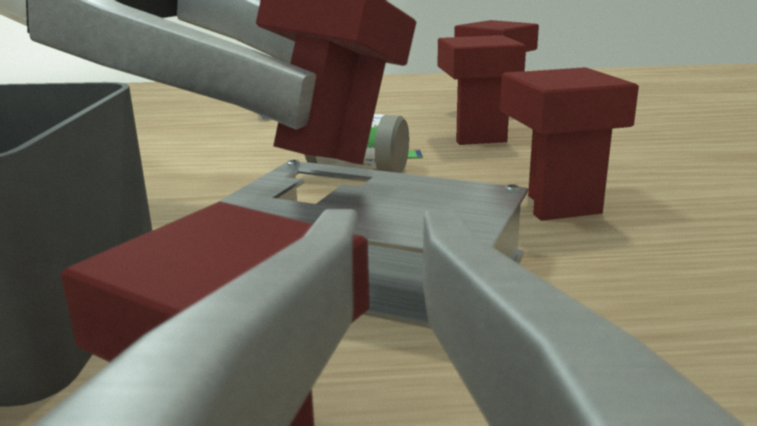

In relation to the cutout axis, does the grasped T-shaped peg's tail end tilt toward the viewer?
no

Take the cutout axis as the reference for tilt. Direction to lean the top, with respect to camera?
Toward the camera.

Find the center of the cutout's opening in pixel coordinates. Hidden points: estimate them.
(315, 185)

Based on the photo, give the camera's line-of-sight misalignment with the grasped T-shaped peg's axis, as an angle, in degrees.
87.1 degrees

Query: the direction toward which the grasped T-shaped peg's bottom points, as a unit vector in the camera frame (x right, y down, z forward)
[-0.22, 0.97, 0.11]

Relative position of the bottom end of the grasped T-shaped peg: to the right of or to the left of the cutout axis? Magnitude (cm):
left, 0.1 cm

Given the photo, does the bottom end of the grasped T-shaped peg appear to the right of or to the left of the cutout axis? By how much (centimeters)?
left, 0.1 cm

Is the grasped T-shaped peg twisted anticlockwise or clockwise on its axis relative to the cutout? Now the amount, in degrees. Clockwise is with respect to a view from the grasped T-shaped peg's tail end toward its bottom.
clockwise, 5.4 degrees

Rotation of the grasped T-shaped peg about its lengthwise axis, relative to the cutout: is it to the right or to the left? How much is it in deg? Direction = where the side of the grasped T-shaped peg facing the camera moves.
left, 5.4 degrees

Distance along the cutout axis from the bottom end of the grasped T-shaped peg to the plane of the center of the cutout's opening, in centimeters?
1.4 cm

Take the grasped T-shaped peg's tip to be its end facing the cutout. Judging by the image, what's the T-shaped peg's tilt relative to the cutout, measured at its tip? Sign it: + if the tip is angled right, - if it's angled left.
-15.6°

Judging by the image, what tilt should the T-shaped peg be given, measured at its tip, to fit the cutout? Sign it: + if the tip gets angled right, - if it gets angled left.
15.6°

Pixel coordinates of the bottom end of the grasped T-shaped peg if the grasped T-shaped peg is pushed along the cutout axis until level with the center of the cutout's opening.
(312, 185)

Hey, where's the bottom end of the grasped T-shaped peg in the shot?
(310, 153)

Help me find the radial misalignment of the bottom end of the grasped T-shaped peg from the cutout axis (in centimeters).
0.2 cm
